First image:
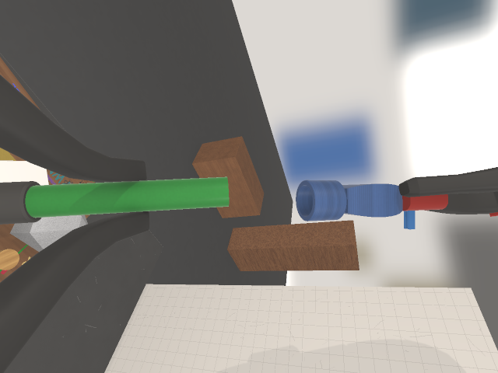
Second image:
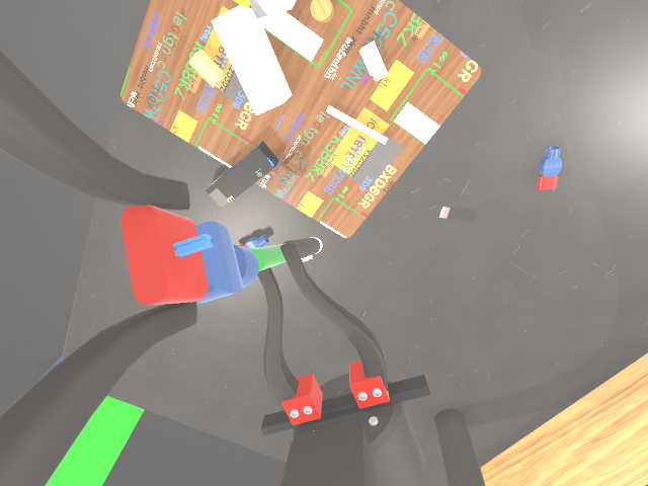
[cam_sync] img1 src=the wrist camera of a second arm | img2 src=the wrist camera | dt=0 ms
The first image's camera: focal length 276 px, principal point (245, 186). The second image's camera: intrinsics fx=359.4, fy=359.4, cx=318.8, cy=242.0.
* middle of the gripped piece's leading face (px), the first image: (304, 200)
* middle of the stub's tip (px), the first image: (227, 191)
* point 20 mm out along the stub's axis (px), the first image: (285, 188)
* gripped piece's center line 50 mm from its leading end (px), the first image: (419, 198)
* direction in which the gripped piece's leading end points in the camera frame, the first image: [-0.96, 0.00, -0.28]
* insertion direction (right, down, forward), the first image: [-0.99, 0.05, -0.12]
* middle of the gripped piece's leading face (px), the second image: (240, 267)
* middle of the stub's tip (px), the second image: (253, 260)
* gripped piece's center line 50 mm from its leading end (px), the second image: (146, 253)
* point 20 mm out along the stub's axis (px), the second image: (234, 265)
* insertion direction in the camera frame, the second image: [0.17, -0.04, 0.98]
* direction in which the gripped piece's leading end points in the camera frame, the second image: [0.17, 0.13, 0.98]
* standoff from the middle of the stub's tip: 26.0 mm
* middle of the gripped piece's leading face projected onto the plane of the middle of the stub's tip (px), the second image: (264, 260)
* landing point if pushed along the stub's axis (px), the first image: (228, 205)
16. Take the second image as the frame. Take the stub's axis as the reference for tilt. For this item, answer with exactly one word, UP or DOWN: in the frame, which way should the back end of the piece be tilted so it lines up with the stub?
DOWN
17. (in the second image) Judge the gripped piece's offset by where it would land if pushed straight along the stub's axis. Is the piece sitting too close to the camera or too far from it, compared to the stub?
Too close
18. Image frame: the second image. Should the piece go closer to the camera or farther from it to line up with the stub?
Farther
